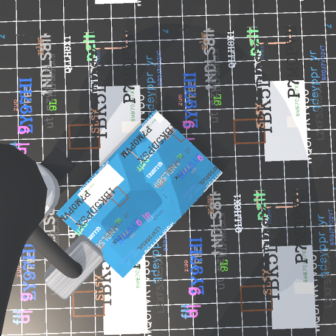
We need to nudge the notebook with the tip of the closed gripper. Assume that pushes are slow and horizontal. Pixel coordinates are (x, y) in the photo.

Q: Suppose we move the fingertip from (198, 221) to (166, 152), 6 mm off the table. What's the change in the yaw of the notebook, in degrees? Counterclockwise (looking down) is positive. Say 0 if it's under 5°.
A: 34
